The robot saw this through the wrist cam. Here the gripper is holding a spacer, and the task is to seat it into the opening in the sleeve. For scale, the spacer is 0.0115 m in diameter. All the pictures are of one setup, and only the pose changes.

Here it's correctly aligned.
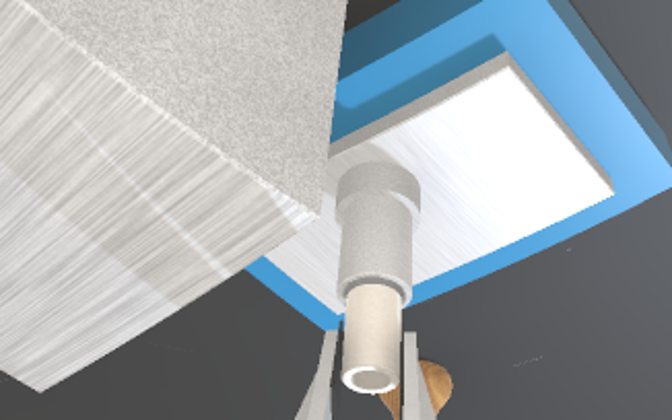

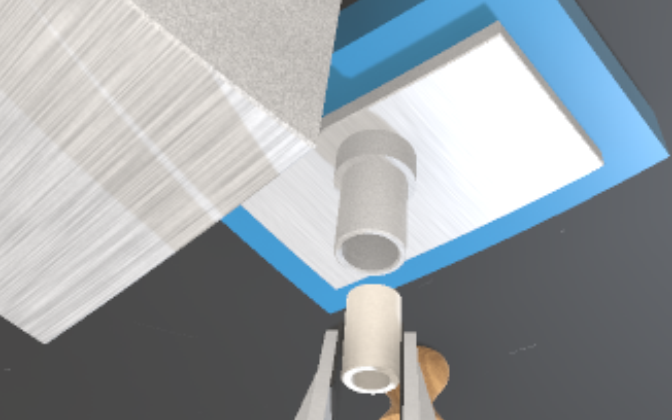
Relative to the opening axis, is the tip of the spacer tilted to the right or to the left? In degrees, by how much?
Left, 0.6°

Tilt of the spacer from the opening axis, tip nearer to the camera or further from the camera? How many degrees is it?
Nearer, 1.9°

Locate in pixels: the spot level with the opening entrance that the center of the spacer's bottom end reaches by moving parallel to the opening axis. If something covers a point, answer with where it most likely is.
(376,260)

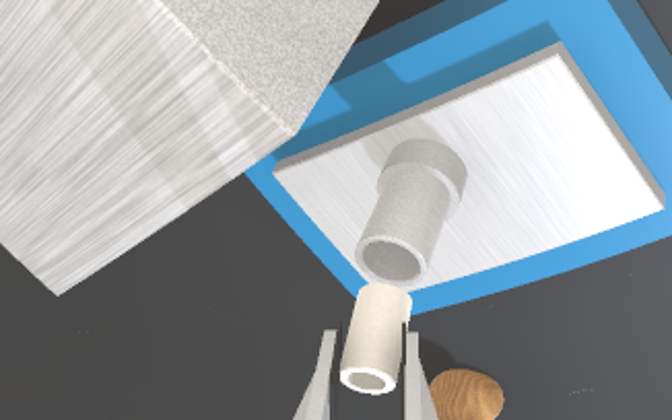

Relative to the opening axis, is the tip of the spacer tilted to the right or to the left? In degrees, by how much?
Left, 7.4°

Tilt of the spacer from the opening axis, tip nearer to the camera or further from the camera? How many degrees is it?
Nearer, 5.6°

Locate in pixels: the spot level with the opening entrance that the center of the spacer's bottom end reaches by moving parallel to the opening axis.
(394,276)

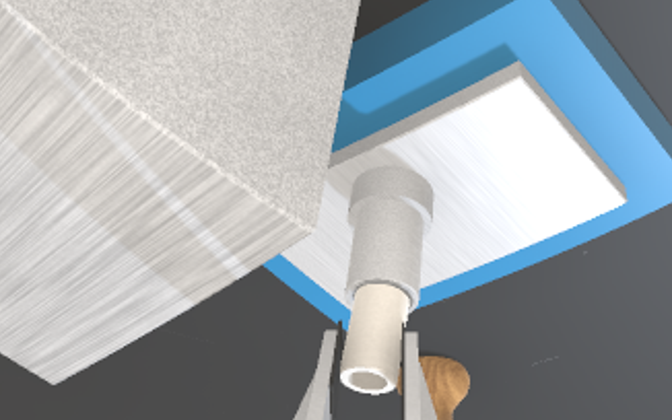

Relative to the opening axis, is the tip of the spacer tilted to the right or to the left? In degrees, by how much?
Right, 3.3°

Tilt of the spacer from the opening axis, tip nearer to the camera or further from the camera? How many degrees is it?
Nearer, 1.5°

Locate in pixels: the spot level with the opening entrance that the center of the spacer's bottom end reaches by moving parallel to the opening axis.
(383,289)

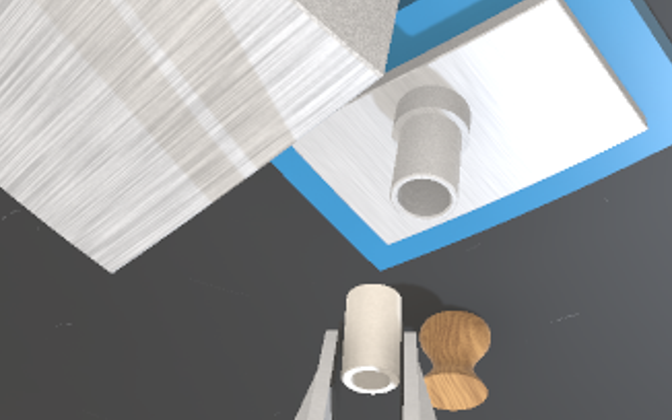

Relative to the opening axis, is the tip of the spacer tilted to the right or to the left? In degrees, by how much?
Left, 5.1°

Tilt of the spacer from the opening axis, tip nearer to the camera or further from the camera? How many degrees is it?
Nearer, 1.6°

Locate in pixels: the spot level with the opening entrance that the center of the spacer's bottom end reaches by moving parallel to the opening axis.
(388,207)

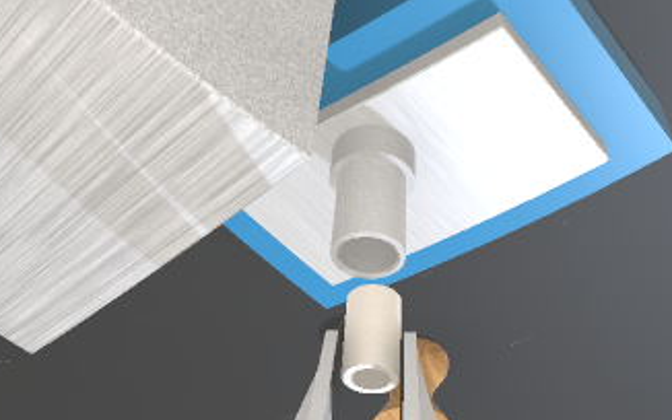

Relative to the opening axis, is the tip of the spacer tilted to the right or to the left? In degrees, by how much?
Right, 0.2°

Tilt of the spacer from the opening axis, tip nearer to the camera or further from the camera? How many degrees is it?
Further, 2.4°

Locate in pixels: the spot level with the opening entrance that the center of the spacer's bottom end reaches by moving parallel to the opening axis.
(375,278)

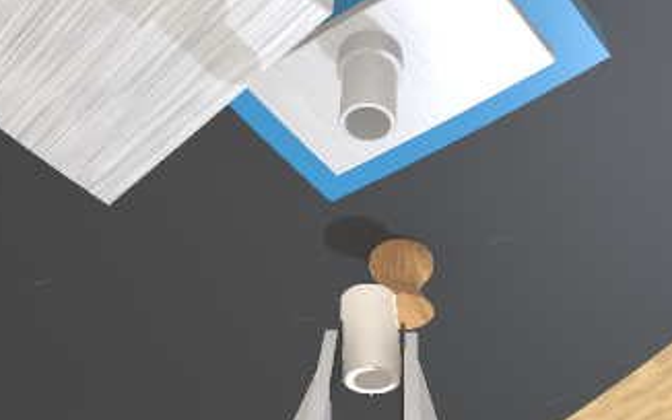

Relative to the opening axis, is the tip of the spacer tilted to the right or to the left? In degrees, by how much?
Left, 3.5°

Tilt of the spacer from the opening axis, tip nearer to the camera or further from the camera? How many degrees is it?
Further, 0.1°

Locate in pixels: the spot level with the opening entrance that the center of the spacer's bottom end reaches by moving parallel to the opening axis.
(374,102)

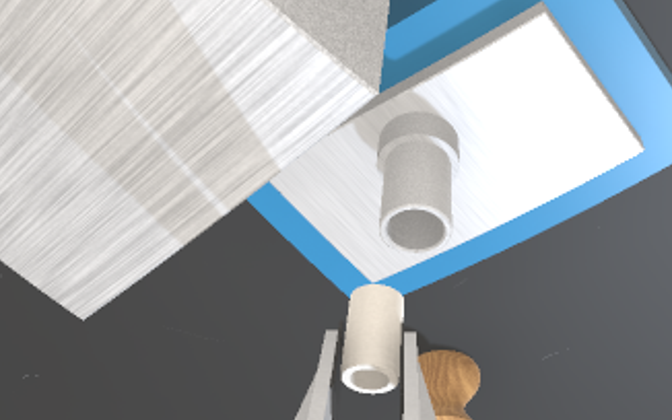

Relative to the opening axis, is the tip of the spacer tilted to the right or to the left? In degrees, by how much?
Right, 0.7°

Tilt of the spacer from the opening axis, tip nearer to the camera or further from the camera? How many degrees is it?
Nearer, 3.6°

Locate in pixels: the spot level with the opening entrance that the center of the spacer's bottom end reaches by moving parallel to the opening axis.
(381,255)
